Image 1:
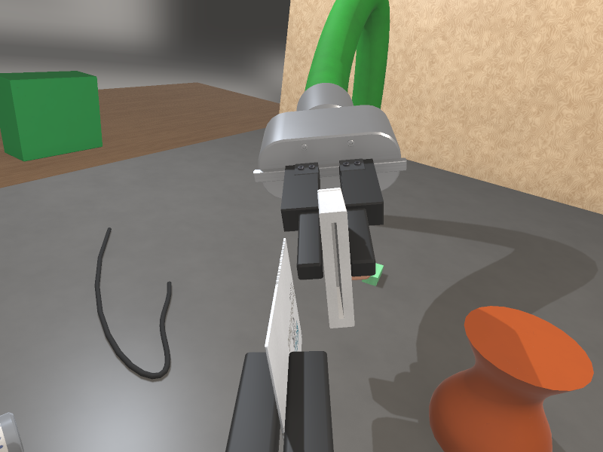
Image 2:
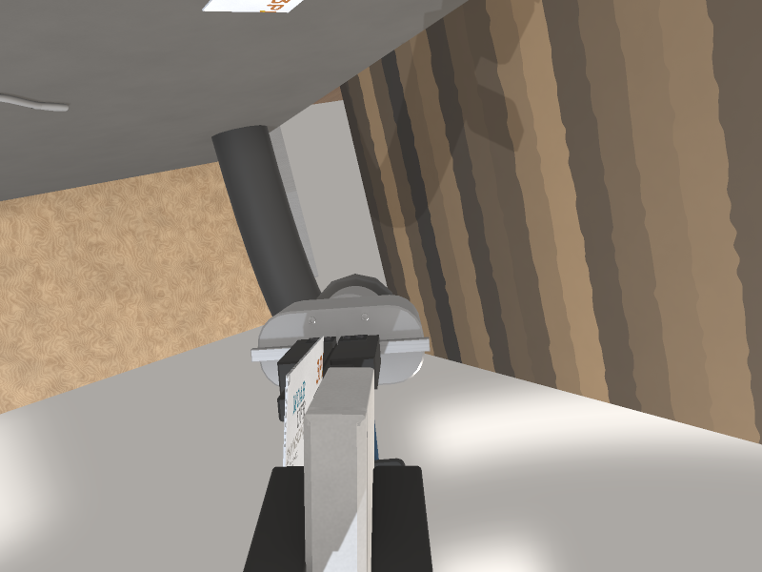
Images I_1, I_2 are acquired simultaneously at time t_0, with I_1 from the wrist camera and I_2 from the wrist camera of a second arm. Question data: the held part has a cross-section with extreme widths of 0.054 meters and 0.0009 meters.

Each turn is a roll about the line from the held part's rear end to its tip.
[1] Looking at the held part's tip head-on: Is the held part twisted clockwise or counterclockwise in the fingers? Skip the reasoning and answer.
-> clockwise

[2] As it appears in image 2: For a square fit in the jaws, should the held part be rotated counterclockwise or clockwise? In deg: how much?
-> counterclockwise, 6°

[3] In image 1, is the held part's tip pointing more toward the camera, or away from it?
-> away

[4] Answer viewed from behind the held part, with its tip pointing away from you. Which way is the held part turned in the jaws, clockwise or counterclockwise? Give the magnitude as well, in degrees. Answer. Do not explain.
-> counterclockwise, 6°
